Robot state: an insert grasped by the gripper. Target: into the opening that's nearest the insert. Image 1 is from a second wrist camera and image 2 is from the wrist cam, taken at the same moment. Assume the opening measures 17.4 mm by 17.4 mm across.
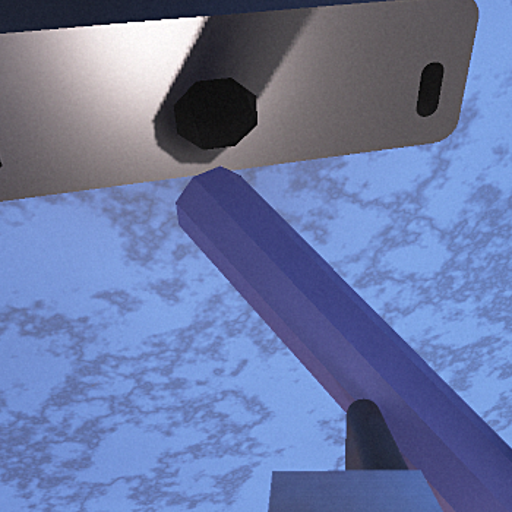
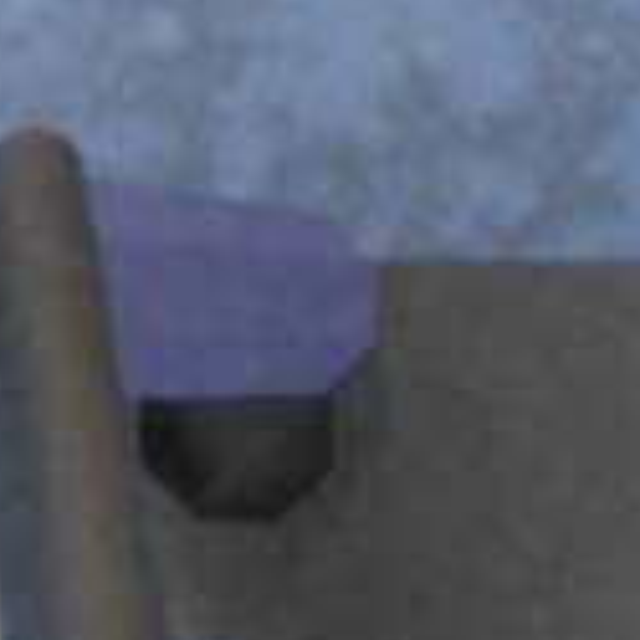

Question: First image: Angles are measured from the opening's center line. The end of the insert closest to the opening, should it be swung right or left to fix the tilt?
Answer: It should be swung right.
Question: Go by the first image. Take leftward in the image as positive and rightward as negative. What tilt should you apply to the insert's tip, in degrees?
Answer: -21°
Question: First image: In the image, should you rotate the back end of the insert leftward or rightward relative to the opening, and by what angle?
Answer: Leftward, 21°
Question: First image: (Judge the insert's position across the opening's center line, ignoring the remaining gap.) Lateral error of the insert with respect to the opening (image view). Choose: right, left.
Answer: Left
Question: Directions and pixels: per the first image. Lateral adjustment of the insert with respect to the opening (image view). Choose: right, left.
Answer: Right
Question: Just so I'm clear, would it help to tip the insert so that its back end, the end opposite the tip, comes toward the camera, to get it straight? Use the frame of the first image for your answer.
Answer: Yes
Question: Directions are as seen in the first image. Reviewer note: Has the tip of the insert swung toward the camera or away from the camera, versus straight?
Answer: The tip has swung 4° toward the camera.
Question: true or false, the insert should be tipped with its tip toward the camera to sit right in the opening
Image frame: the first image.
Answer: false
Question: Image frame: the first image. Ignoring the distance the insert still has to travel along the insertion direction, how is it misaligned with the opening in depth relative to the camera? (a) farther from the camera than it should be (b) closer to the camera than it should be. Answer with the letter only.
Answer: a
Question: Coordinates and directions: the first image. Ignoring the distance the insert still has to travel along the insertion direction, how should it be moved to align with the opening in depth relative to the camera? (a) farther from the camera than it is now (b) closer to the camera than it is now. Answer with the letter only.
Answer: b
